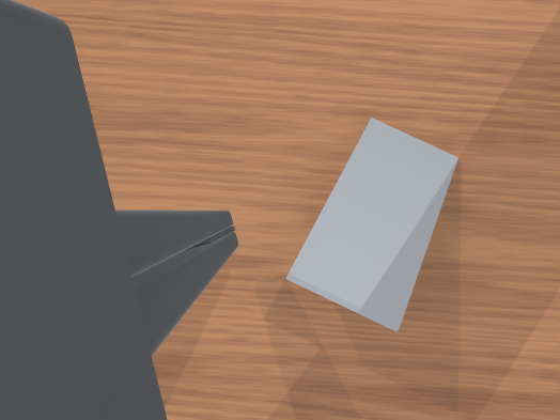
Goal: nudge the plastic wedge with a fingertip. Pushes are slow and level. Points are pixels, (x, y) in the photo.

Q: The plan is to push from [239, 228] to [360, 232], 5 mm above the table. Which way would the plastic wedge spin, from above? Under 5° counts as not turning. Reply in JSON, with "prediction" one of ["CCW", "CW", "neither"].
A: {"prediction": "CCW"}
